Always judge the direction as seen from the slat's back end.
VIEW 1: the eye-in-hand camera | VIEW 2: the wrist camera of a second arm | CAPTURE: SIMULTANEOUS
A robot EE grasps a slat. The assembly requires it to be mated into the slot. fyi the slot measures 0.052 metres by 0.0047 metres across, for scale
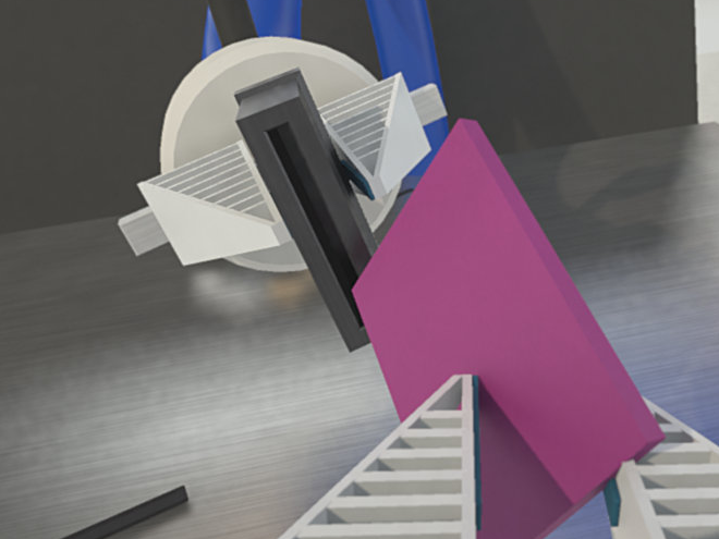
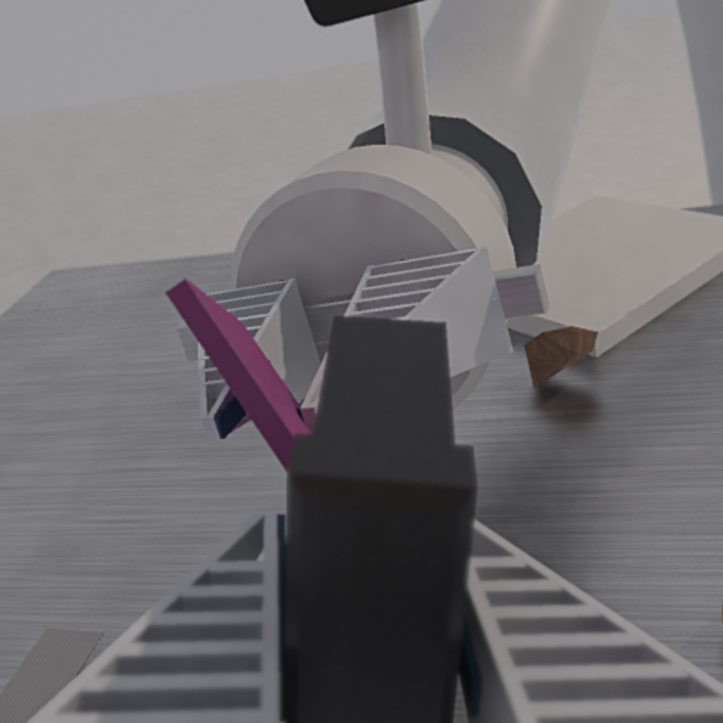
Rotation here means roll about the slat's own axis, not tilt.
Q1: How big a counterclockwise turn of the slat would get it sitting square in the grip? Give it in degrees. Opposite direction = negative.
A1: 31

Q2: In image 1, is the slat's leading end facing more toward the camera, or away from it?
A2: Away

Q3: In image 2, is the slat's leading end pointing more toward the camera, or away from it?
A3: Toward
